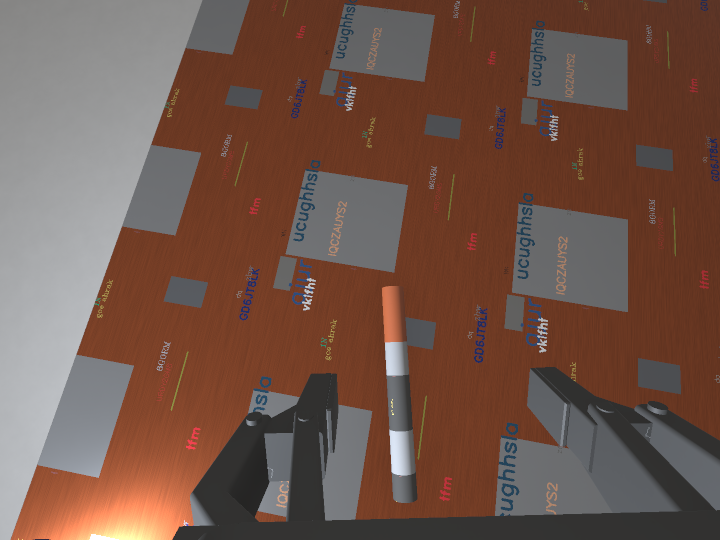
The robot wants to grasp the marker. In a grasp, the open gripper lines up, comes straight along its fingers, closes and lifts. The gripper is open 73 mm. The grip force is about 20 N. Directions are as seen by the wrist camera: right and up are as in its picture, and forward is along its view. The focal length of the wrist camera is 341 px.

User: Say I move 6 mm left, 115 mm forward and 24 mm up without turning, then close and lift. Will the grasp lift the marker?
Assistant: No
